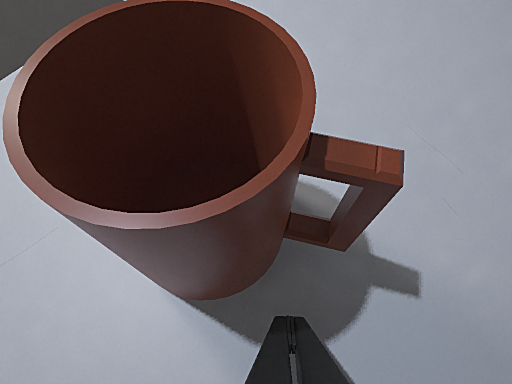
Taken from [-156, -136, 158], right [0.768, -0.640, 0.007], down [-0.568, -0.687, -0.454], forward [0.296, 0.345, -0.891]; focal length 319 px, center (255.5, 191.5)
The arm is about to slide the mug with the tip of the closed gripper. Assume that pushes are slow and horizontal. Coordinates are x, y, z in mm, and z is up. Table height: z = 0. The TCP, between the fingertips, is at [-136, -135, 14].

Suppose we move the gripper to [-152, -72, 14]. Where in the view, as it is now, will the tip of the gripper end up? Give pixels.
[174, 232]

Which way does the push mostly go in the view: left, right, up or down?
left

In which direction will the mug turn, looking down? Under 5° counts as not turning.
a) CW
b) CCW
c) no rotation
a
